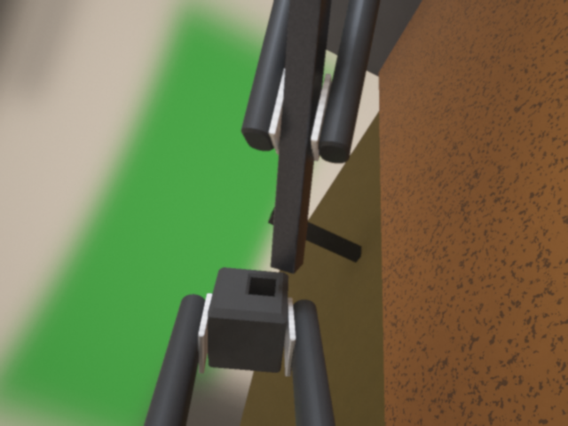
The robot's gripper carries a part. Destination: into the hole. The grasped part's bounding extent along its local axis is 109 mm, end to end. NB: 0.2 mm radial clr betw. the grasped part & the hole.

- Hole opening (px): (262, 284)
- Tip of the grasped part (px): (286, 265)
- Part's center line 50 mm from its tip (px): (298, 133)
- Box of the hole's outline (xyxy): [248, 274, 276, 294]
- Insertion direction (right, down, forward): [-0.09, 0.85, 0.52]
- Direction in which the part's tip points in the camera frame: [-0.08, 0.93, 0.36]
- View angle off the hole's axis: 48°
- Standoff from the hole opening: 11 mm
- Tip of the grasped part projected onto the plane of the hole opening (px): (284, 286)
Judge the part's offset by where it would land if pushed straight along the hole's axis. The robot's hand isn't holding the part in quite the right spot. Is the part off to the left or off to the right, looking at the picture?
It's off to the right.
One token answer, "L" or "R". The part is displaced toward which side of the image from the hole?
R
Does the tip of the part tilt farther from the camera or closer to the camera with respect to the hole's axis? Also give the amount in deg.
Closer, 10°
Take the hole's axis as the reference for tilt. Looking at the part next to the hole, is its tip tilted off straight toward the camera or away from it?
Its tip is tilted off toward the camera.
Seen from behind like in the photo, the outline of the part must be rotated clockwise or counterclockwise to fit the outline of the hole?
counterclockwise
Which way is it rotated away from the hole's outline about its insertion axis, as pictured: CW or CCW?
CW
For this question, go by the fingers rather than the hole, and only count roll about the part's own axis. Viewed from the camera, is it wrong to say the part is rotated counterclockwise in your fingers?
Yes
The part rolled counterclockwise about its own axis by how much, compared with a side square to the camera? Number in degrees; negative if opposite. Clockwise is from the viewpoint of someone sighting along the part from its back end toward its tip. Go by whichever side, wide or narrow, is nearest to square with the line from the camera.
-21
